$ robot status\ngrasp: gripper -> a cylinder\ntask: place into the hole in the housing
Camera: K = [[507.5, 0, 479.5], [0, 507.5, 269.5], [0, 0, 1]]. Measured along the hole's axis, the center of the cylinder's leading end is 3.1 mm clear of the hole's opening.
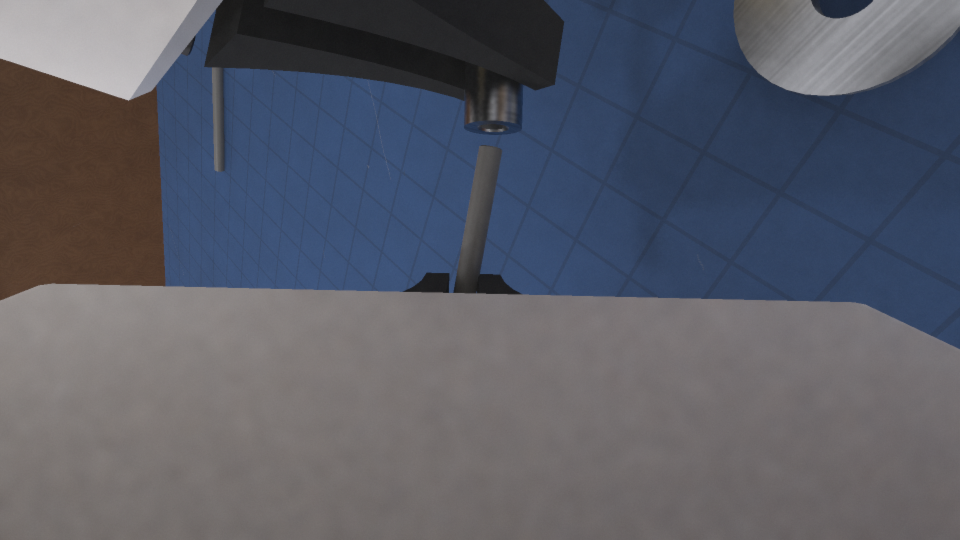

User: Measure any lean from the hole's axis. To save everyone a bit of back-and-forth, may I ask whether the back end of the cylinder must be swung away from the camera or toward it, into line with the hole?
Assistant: Toward
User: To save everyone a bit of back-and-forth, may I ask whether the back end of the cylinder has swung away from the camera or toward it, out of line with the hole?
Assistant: Away
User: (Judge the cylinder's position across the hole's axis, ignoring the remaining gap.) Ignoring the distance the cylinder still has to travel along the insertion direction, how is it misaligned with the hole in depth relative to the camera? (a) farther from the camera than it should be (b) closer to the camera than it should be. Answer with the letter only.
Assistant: a
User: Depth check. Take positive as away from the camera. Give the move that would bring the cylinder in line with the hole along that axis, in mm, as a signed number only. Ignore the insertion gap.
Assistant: -6.4
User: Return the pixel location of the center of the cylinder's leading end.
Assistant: (491, 147)
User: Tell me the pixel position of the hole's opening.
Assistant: (492, 128)
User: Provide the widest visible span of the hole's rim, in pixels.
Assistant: 28
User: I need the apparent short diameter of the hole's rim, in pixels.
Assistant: 7
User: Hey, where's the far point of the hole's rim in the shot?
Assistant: (492, 131)
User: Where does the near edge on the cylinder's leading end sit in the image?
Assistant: (490, 145)
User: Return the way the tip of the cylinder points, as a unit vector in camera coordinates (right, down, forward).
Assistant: [0.18, -0.98, -0.11]
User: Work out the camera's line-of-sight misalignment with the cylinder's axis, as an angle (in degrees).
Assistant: 82
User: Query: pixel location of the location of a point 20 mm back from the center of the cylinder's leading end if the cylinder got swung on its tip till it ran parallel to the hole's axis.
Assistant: (488, 230)
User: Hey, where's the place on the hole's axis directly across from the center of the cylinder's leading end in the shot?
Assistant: (492, 141)
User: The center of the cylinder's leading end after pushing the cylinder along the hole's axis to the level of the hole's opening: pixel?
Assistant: (491, 134)
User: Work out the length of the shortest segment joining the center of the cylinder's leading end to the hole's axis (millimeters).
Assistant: 6.4
